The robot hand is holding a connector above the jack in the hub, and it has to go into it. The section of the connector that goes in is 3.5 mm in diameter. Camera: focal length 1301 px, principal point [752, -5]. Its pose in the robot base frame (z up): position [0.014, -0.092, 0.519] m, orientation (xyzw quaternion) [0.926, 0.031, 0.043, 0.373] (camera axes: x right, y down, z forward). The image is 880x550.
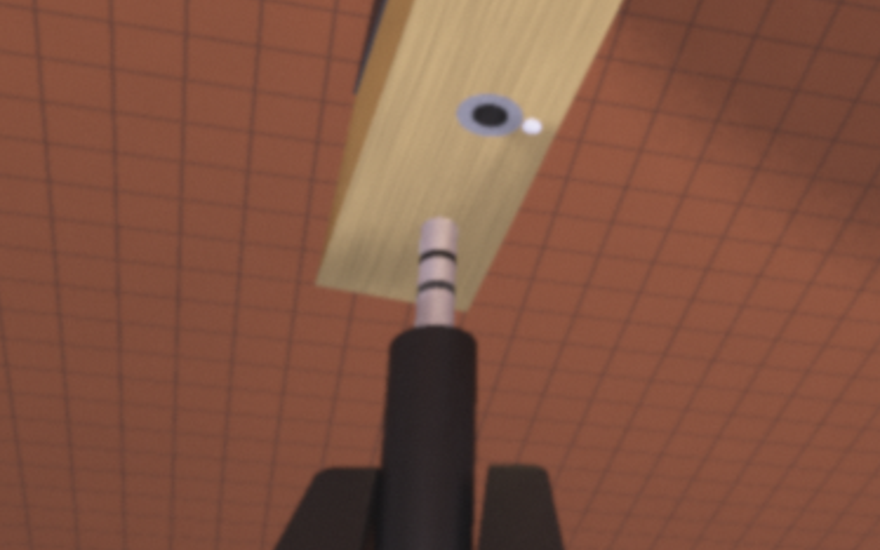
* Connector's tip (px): [439, 224]
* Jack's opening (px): [490, 115]
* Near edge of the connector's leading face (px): [440, 216]
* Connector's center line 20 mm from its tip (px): [430, 407]
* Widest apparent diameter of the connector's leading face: 25 px
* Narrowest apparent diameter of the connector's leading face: 15 px
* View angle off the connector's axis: 54°
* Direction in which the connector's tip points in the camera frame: [-0.13, -0.69, 0.71]
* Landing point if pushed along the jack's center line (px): [458, 88]
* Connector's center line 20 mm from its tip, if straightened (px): [413, 409]

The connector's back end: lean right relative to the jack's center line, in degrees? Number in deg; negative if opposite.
4

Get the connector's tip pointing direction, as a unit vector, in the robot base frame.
[-0.08, 0.00, -1.00]

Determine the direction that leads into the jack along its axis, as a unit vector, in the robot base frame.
[0.00, 0.00, -1.00]

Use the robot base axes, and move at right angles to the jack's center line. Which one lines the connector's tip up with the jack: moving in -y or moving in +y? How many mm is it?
4.5 mm -y

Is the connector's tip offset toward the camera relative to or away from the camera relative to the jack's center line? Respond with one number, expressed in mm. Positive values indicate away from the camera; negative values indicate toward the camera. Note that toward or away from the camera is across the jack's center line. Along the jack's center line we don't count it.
-4.0
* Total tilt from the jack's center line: 4°
